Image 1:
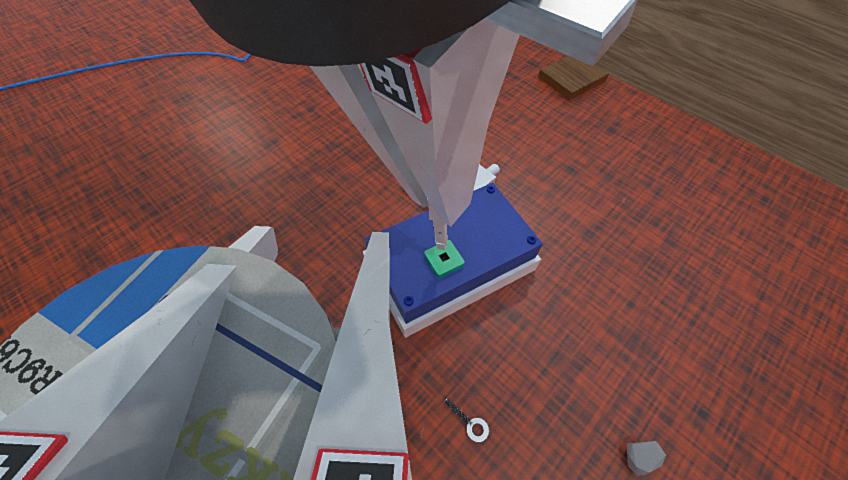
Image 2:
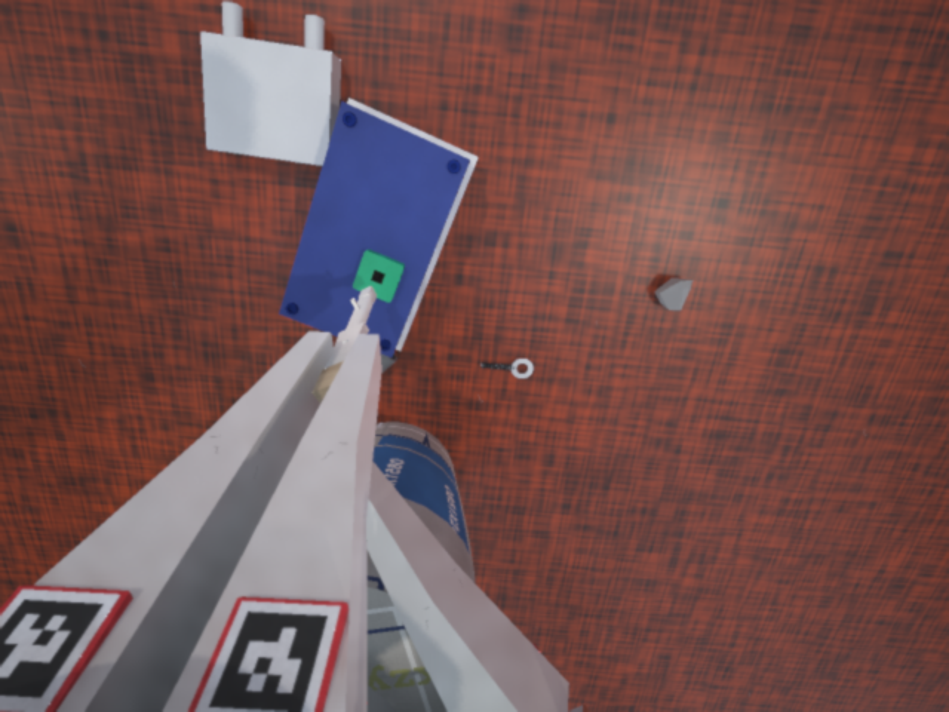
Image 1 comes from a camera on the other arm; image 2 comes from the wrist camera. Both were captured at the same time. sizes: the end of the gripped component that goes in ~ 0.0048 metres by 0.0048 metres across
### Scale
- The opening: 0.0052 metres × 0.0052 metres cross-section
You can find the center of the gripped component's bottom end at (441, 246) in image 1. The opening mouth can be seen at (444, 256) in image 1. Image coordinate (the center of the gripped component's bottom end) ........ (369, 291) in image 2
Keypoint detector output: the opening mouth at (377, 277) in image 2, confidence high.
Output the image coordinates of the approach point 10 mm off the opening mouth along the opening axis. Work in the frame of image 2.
(373, 281)
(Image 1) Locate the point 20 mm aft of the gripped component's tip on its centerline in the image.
(440, 232)
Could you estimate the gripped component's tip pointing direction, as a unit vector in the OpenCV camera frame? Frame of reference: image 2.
[-0.02, -0.49, 0.87]
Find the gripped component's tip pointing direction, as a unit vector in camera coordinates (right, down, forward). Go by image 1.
[0.07, 0.39, 0.92]
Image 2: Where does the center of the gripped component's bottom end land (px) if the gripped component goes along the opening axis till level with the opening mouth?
(376, 283)
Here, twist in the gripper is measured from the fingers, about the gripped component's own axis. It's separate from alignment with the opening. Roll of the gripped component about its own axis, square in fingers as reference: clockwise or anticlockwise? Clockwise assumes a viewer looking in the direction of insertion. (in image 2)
Anticlockwise
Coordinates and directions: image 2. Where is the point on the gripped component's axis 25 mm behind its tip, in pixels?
(359, 316)
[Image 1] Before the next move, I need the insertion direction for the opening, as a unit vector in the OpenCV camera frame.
[0.00, 0.53, 0.85]
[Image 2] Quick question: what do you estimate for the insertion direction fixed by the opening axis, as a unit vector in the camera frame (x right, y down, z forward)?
[0.01, -0.35, 0.94]
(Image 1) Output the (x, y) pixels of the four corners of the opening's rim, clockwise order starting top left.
(438, 255), (445, 252), (449, 258), (442, 261)
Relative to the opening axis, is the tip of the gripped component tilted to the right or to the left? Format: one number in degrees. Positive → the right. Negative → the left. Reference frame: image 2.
-2
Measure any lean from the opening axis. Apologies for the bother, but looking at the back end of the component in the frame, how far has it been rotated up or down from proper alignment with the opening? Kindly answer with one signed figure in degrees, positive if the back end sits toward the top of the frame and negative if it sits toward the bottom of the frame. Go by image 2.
-9°
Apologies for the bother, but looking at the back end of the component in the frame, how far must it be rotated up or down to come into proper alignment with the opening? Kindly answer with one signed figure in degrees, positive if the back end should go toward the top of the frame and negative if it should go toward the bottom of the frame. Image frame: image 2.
+9°
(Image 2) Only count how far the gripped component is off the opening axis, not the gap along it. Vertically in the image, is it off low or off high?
Low
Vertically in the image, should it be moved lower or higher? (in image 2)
Higher
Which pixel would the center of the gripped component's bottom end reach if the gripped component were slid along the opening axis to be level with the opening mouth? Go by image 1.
(440, 259)
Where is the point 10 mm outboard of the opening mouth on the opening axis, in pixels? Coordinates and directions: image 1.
(445, 248)
